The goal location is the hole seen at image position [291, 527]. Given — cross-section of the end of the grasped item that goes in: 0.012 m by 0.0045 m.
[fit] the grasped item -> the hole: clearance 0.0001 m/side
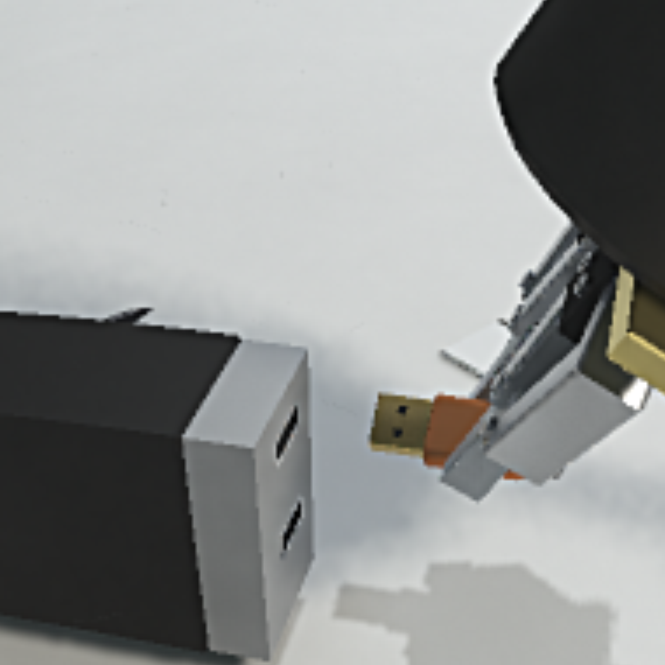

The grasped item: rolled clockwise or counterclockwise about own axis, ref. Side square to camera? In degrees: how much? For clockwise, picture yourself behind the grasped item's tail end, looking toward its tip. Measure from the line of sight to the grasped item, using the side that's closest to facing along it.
Unclear from this view: somewhere between 43° clockwise and 13° clockwise. A closer look or another angle would help.

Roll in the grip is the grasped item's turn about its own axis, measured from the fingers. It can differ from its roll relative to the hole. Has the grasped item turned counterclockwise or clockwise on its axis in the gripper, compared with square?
Counterclockwise

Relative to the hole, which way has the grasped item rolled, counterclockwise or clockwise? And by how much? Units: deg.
Hard to tell from this view: probably between 8° counterclockwise and 38° counterclockwise. A closer look or another angle would help.

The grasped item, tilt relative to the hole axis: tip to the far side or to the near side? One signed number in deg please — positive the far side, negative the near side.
-2

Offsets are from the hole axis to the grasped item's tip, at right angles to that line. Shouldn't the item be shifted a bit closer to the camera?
Yes

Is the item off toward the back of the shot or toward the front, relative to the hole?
Toward the back

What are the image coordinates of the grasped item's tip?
(374, 421)

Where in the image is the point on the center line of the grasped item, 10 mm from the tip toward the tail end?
(420, 428)

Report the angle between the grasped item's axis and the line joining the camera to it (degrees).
81

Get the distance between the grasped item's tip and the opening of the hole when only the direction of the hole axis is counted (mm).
8.1

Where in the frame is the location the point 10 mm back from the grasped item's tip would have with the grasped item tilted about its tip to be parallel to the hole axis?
(420, 429)

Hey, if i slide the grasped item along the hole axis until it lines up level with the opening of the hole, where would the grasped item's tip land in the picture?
(338, 415)
